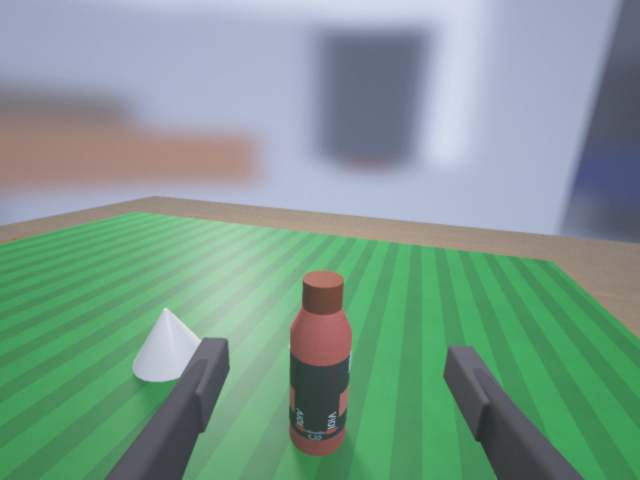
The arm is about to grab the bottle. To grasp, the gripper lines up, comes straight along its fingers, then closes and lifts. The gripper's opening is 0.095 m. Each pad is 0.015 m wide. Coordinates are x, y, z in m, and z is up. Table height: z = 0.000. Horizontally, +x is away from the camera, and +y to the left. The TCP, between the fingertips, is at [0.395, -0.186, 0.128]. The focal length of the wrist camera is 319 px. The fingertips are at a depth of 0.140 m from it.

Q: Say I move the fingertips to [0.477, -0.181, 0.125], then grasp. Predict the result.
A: It's held firmly, and lifts cleanly.

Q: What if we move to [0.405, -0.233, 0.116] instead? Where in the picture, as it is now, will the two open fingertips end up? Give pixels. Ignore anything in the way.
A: [333, 365] and [530, 371]

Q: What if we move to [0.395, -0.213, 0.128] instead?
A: [290, 356] and [505, 363]

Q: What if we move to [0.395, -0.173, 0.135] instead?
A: [198, 340] and [417, 347]

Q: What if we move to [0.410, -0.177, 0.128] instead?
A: [219, 334] and [414, 340]

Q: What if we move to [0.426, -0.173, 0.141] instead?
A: [219, 295] and [401, 301]

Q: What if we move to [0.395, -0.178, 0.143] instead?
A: [209, 324] and [432, 331]

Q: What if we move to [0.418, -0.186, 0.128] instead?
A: [241, 325] and [427, 331]
